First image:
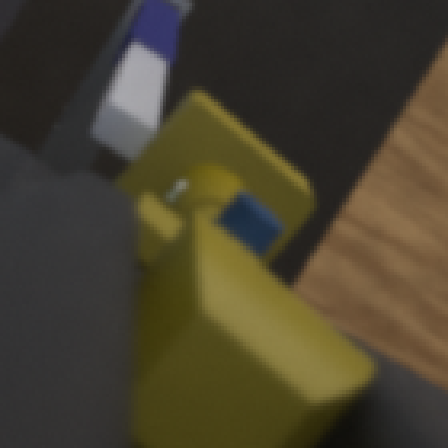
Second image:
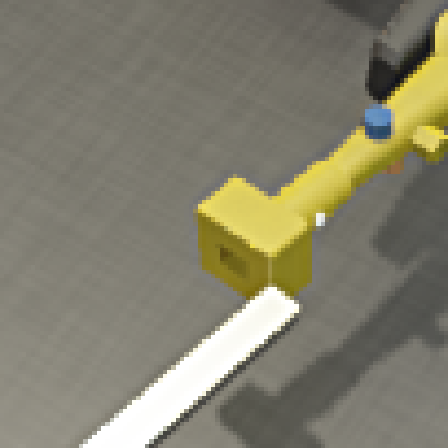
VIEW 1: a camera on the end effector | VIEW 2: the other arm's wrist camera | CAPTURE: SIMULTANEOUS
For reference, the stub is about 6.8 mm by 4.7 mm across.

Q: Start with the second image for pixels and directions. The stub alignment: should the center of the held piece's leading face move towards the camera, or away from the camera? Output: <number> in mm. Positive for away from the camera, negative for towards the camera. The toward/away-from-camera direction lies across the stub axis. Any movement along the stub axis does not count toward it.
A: -5
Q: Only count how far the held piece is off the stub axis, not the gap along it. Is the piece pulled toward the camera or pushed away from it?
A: pushed
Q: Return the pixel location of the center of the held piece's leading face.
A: (233, 262)
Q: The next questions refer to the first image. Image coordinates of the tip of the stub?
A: (122, 132)
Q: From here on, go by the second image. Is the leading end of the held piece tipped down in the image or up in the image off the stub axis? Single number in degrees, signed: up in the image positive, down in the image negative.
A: 1
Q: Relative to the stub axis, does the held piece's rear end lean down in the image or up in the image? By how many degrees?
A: Down, 1°
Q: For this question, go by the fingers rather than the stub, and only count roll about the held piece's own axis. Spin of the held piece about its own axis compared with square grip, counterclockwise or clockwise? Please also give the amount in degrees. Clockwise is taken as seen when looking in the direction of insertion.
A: Clockwise, 8°
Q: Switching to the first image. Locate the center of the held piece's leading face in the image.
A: (210, 187)
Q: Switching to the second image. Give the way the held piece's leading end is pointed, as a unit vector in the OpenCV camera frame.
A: [-0.73, 0.62, -0.28]
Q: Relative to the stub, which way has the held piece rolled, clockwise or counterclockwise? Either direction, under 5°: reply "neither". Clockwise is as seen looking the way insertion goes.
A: Clockwise
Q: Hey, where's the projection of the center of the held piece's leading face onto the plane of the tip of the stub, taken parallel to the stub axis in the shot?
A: (231, 264)
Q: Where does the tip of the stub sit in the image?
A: (284, 304)
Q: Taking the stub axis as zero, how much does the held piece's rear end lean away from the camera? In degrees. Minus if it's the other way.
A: -1
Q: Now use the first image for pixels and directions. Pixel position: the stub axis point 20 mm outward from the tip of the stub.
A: (112, 167)
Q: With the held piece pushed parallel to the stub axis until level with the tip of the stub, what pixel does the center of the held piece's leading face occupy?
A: (210, 186)
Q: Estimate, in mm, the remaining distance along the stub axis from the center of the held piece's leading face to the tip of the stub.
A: 0 mm
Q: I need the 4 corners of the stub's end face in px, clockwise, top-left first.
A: (109, 101), (156, 131), (136, 163), (89, 134)
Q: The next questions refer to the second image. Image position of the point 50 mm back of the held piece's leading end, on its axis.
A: (417, 111)
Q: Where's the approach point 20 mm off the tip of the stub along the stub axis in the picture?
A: (357, 240)
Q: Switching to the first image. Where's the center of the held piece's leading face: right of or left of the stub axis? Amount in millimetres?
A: Right, 11 mm
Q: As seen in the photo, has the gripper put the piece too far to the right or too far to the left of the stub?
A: It has put it too far to the right.
